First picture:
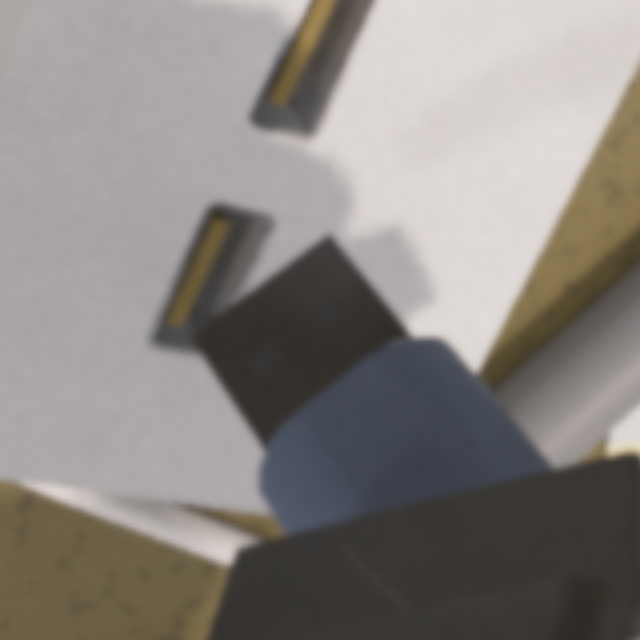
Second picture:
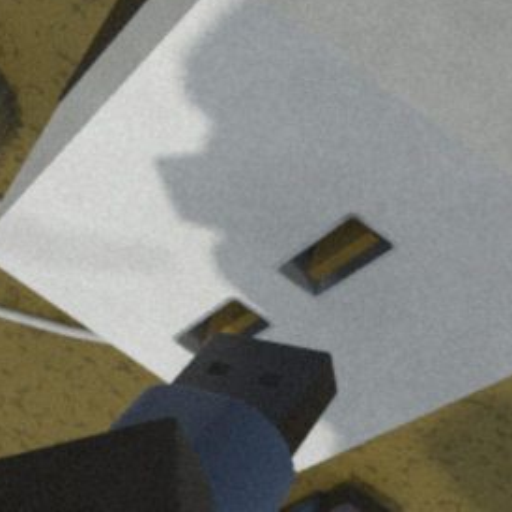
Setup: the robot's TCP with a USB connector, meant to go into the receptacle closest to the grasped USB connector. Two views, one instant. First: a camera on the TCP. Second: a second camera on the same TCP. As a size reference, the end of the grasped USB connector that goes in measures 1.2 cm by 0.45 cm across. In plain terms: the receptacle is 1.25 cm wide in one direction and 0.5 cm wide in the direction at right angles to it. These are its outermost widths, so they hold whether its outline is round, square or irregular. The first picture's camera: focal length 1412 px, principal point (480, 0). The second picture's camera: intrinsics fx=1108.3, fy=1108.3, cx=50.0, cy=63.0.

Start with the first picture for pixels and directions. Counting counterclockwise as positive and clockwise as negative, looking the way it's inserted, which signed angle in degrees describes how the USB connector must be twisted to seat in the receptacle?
39°

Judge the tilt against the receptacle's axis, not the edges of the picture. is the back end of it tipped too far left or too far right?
right

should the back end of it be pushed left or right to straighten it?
left

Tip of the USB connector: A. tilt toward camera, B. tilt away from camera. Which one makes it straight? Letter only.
B

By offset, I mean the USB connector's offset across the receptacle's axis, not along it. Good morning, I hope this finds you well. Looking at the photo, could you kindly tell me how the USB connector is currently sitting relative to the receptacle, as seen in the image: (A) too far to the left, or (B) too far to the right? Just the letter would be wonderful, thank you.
B

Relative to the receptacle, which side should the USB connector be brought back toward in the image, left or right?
Left

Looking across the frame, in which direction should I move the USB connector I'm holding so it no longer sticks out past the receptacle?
To the left.

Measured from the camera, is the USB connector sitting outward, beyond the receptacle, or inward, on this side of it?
Inward

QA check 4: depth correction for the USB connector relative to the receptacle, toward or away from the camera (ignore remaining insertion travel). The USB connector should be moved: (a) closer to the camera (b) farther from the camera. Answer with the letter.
b
